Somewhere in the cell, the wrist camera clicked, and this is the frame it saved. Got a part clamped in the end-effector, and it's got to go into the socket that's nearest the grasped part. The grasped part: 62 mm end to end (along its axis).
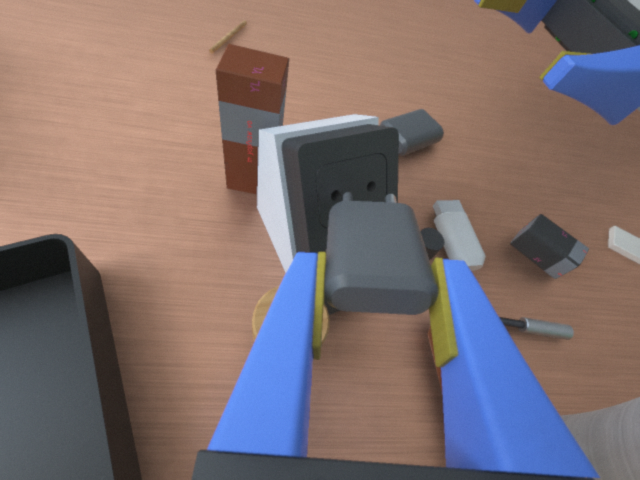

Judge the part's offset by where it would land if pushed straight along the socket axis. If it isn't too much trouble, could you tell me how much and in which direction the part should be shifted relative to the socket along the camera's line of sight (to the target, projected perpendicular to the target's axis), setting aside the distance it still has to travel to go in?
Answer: 4.1 mm toward the camera

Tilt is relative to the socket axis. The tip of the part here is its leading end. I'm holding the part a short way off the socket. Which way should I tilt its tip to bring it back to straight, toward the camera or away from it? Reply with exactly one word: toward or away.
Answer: toward

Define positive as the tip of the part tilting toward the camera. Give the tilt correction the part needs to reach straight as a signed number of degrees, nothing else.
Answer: 21

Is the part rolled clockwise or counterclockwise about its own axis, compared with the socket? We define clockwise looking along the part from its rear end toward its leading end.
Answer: clockwise

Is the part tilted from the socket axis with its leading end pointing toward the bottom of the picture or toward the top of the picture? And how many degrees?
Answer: up, 25 deg

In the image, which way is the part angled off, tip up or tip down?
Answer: Tip up

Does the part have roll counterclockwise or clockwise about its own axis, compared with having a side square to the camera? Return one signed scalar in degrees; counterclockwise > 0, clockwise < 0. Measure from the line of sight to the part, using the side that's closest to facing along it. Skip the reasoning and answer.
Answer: -12
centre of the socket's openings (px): (354, 191)
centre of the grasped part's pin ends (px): (369, 196)
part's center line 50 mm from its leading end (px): (377, 273)
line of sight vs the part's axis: 30 deg
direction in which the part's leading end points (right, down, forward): [0.06, -0.61, 0.79]
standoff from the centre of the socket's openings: 6.8 mm
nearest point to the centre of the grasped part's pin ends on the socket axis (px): (361, 194)
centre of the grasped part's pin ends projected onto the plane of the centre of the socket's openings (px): (360, 193)
